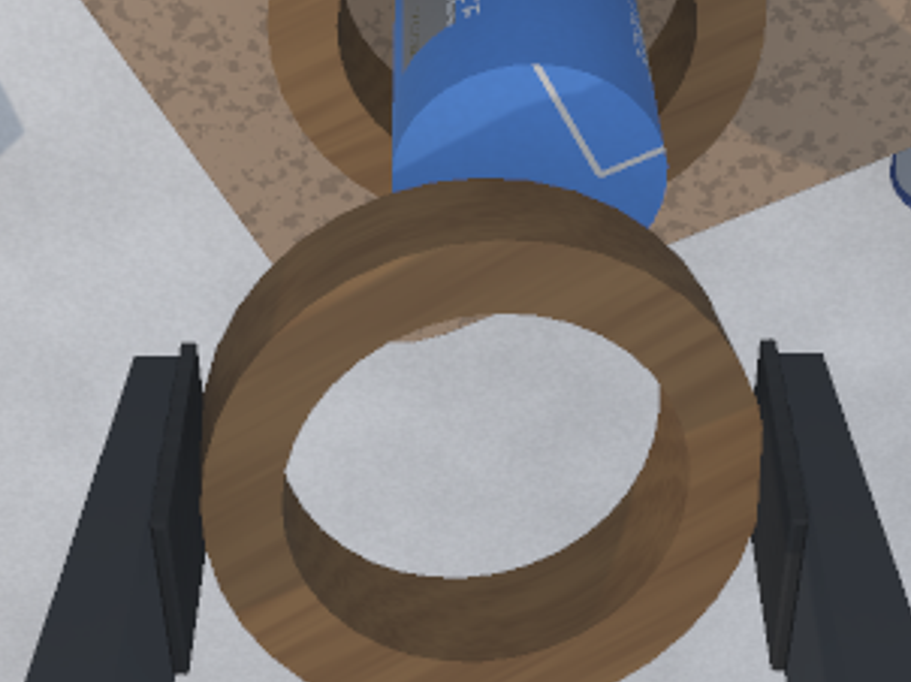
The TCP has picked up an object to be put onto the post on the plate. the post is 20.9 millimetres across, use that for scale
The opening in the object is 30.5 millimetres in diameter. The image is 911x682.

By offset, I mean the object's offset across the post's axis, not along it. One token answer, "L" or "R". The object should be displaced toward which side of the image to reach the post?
R
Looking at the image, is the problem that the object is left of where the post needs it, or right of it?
It's left of it.
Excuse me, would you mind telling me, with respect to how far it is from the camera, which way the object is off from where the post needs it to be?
Too far from the camera
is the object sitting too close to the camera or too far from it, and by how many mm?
too far from the camera, 19.5 mm
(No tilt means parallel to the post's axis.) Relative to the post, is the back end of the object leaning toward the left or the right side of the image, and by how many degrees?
Toward the right side, 6 degrees
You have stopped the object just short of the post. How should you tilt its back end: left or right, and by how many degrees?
Left, 6°
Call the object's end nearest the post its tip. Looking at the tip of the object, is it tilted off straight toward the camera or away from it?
Away
